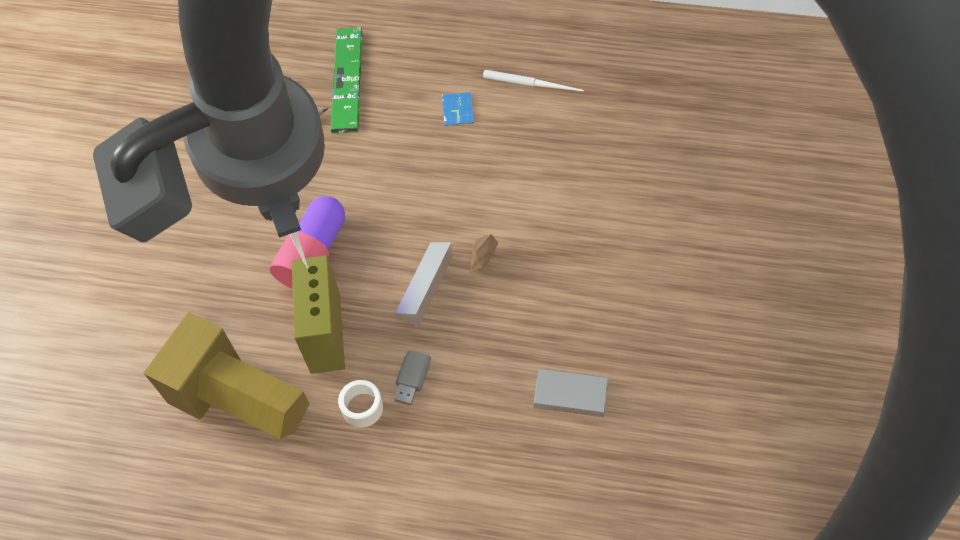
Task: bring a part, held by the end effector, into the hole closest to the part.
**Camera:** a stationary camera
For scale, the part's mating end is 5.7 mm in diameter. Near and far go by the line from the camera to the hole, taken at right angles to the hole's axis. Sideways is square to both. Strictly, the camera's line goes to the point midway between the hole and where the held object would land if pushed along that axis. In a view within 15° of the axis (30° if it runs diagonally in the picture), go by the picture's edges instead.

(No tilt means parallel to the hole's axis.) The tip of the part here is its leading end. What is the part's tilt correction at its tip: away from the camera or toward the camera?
The tip needs 15° away from the camera.

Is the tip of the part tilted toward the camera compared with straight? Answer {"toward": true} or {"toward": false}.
{"toward": true}

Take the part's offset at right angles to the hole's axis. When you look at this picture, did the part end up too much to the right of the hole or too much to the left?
left

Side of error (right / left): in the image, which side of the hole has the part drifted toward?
Left

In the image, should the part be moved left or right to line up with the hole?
Right
